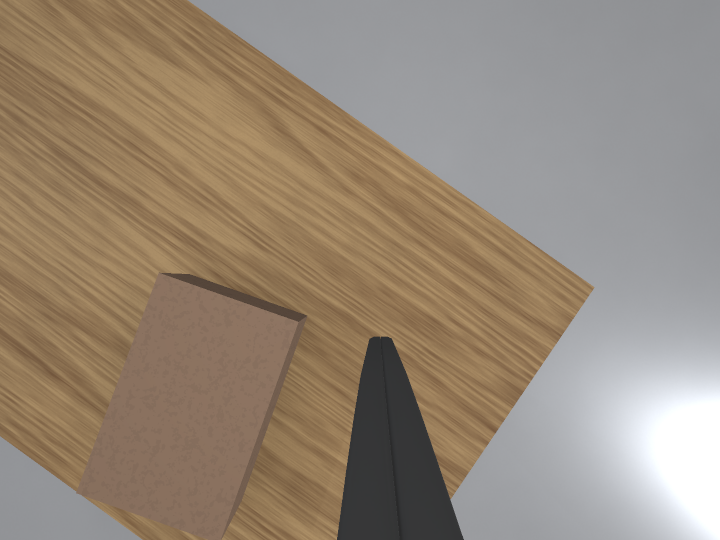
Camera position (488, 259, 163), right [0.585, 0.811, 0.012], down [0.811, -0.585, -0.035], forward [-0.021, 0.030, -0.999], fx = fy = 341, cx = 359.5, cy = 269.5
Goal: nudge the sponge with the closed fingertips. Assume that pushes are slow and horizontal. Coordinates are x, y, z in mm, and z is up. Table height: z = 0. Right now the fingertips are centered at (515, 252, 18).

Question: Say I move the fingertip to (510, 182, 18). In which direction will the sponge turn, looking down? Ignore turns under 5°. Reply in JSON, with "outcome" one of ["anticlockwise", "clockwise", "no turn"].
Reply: {"outcome": "clockwise"}

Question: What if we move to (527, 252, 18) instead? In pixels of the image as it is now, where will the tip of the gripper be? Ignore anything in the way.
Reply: (396, 364)
